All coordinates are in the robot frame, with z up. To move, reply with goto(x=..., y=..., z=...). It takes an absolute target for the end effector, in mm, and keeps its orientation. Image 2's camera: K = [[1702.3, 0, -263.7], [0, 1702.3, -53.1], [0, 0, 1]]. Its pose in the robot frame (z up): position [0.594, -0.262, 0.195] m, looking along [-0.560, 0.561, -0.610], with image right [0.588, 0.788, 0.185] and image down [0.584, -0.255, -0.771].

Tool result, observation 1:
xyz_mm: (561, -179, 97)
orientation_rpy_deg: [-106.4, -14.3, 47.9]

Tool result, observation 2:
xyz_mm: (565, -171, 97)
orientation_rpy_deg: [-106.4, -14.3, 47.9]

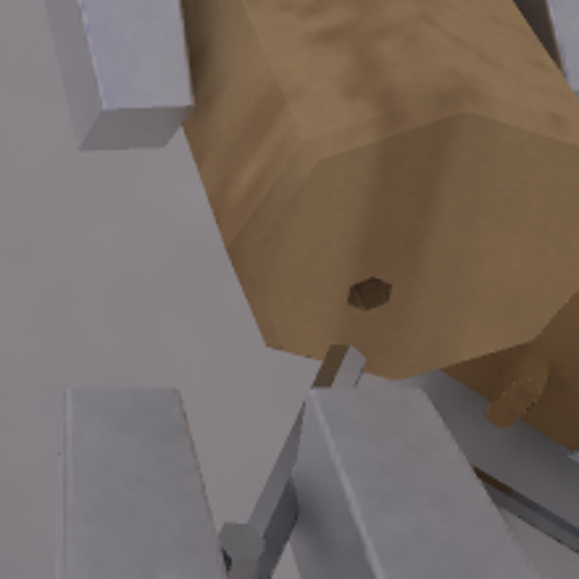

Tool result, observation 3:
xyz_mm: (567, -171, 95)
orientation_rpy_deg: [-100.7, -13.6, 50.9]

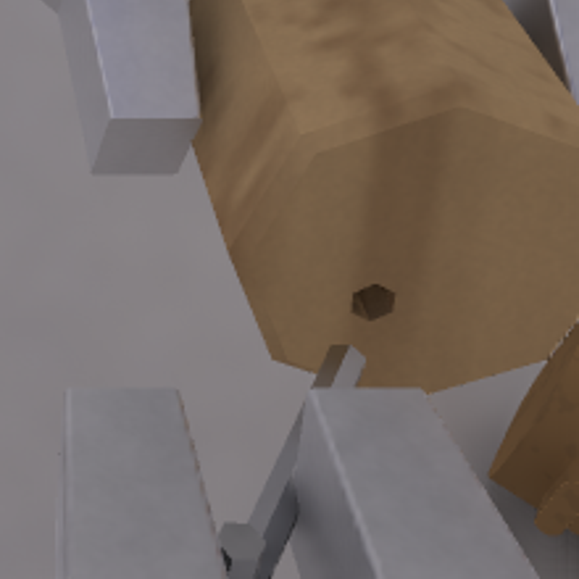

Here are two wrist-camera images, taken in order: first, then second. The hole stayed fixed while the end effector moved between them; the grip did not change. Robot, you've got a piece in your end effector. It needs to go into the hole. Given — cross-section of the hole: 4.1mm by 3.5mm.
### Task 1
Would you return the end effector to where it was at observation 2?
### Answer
goto(x=565, y=-171, z=97)
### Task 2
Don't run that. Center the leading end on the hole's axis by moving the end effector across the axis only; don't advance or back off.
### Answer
goto(x=569, y=-168, z=96)
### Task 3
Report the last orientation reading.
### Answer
[-100.7, -13.6, 50.9]
